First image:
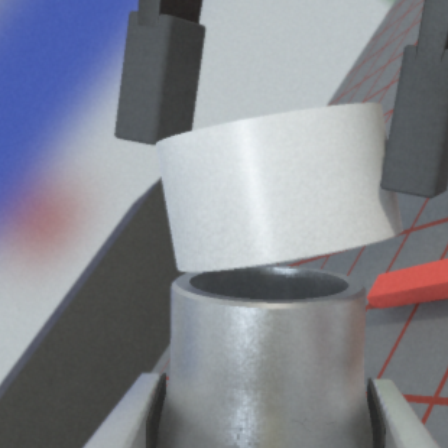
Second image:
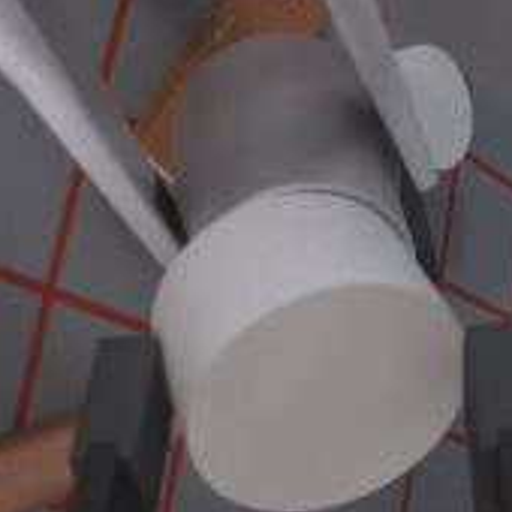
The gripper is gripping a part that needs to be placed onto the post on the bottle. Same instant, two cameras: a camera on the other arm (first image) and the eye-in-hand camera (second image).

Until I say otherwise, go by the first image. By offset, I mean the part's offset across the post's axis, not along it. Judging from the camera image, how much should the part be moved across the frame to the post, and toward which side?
4 mm toward the left
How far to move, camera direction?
2 mm away from the camera.
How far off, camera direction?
2 mm too close to the camera.
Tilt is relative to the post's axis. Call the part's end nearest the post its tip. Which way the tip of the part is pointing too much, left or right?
It points too much to the right.
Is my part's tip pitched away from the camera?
No.
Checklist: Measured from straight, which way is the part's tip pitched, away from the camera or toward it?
The tip is pitched 4.3° toward the camera.
